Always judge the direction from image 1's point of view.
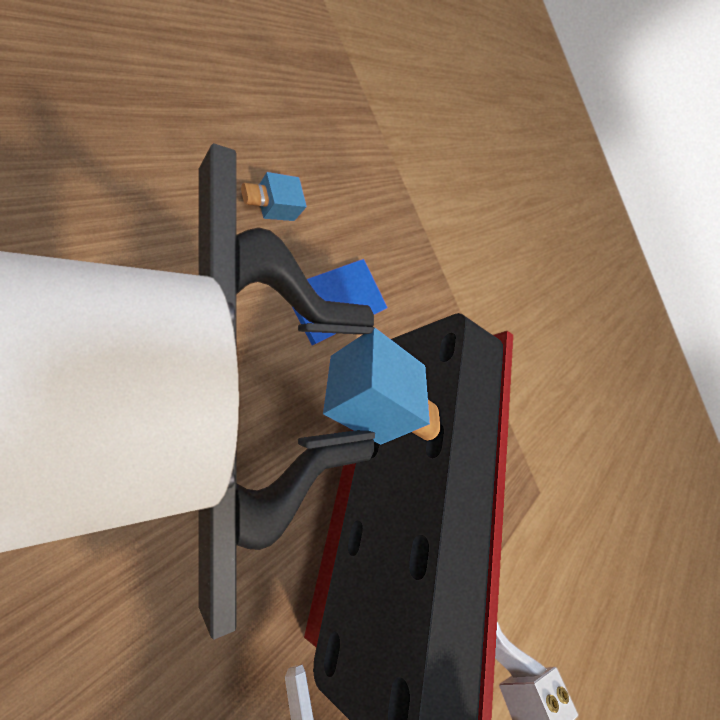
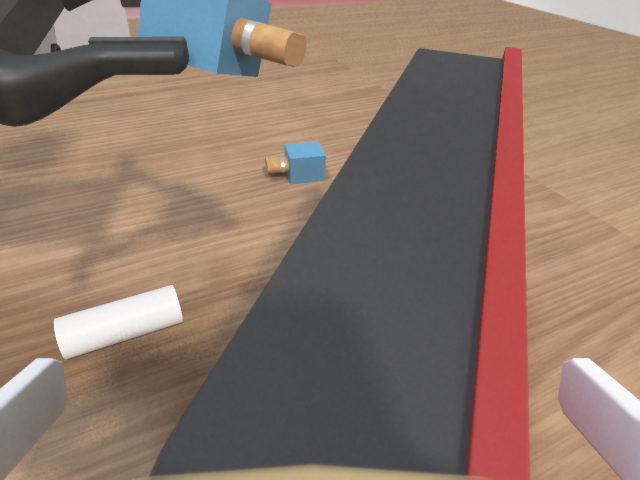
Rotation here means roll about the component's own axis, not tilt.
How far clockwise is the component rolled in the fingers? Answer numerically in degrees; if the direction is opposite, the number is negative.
-30
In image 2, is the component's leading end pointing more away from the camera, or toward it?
toward
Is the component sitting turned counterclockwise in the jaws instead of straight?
yes
